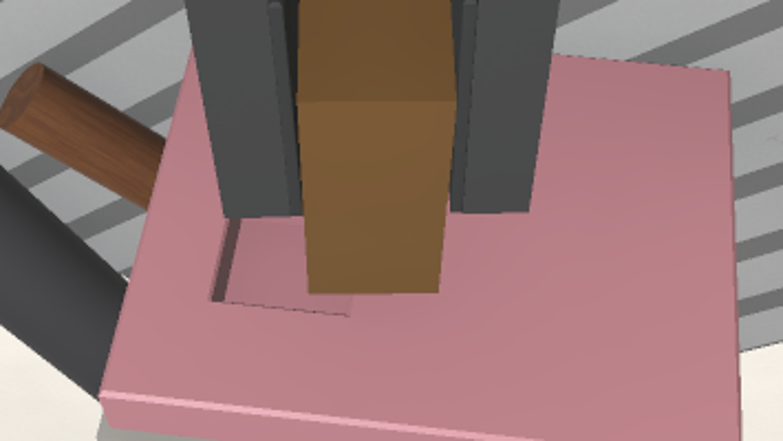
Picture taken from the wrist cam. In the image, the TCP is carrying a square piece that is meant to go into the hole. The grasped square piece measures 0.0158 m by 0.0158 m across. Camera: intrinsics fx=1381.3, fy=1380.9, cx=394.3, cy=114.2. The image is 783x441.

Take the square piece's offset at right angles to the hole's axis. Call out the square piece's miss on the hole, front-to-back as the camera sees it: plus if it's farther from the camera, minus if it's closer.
-5.2 mm
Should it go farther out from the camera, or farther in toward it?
Farther out from the camera, 5.2 mm.
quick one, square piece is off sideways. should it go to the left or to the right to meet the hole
to the left
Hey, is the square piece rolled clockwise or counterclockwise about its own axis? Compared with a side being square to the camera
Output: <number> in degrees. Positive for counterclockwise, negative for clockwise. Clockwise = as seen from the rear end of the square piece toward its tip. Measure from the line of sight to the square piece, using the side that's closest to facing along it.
2
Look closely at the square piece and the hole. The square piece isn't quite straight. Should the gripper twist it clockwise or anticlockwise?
clockwise
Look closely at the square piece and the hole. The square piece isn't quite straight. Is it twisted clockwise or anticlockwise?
anticlockwise
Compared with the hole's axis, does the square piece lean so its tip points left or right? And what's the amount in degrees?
1° left
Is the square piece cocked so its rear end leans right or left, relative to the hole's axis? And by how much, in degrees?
1° right
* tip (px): (372, 238)
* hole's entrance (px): (290, 247)
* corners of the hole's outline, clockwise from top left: (236, 184), (365, 197), (347, 313), (211, 298)
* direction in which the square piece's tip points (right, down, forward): [-0.02, 0.59, 0.80]
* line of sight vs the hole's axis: 31°
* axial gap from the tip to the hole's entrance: 9.4 mm
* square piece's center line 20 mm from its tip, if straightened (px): (371, 145)
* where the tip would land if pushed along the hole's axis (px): (373, 275)
